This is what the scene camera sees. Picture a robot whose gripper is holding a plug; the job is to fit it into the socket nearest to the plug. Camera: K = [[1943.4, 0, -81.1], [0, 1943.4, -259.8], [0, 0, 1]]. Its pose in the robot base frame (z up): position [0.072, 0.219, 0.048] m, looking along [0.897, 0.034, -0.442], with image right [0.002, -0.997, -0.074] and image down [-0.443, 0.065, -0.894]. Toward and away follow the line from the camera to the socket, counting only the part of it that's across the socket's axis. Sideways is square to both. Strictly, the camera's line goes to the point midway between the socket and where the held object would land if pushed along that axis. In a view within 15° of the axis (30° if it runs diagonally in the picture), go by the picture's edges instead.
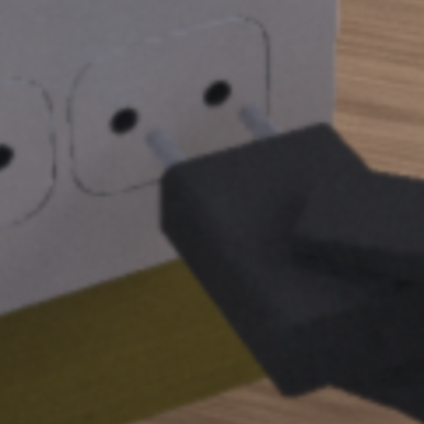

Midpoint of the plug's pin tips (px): [201, 123]
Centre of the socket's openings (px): [171, 107]
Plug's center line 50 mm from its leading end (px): [345, 298]
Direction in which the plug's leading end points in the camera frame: [-0.34, -0.39, 0.85]
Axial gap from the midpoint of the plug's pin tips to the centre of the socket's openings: 0.0043 m
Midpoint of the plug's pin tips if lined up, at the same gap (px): [181, 120]
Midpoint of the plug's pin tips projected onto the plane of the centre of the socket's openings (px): [191, 110]
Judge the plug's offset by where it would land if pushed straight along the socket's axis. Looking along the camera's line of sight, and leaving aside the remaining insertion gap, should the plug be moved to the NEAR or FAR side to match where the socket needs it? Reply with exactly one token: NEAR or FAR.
NEAR
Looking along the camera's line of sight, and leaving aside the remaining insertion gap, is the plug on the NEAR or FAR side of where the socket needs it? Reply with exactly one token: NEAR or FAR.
FAR
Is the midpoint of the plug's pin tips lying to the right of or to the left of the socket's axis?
Right
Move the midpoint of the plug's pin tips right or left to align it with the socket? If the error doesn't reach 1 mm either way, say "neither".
Left
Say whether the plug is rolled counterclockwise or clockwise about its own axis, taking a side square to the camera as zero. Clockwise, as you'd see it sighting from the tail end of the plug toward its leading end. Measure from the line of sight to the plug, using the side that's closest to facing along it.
Clockwise
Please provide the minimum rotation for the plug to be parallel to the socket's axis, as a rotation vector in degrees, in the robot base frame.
[0, 0, 0]
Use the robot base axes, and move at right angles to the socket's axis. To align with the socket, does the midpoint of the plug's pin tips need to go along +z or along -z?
+z
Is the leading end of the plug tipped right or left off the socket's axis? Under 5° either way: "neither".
neither
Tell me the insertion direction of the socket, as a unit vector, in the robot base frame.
[0.94, 0.34, 0.00]
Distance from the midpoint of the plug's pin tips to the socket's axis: 0.0046 m
